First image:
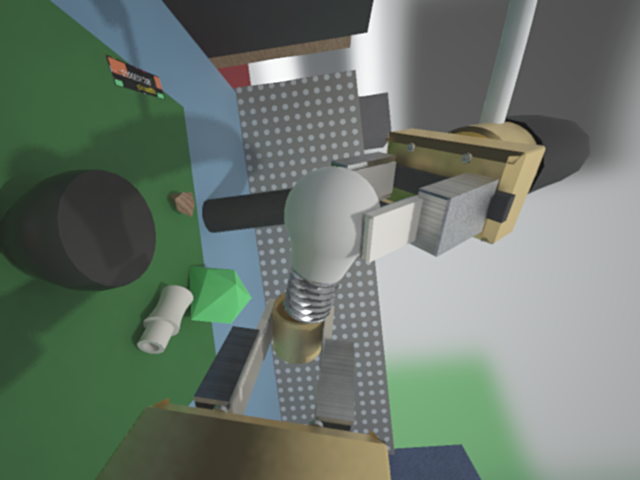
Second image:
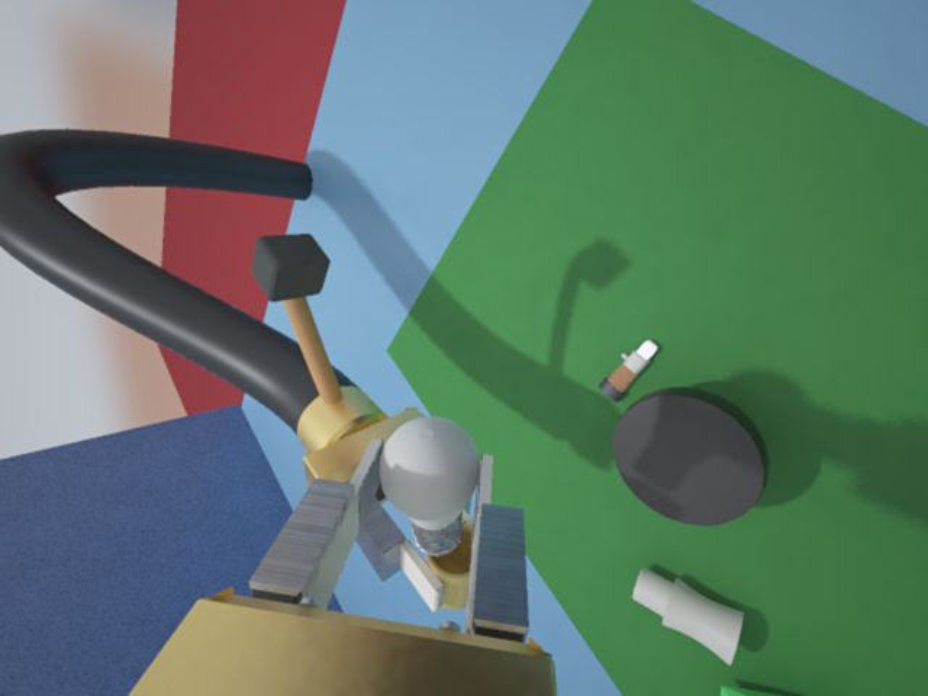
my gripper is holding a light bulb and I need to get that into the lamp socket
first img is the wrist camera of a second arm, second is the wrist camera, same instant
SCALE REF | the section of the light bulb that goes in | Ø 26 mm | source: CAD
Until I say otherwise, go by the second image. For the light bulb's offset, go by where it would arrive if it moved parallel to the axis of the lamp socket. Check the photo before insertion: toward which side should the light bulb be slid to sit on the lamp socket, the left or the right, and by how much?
The right, 10 mm
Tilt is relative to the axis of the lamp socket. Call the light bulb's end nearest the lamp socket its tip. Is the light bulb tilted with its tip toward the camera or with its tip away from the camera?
It's tilted 7.2° with its tip away from the camera.
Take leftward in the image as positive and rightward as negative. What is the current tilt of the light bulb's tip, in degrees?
-5.8°
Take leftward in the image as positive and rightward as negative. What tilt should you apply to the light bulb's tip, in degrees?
5.8°
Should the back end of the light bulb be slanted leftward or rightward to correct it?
It should be slanted rightward.
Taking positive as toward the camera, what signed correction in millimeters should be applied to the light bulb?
+3 mm
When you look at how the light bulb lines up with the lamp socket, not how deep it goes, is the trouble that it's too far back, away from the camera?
Yes
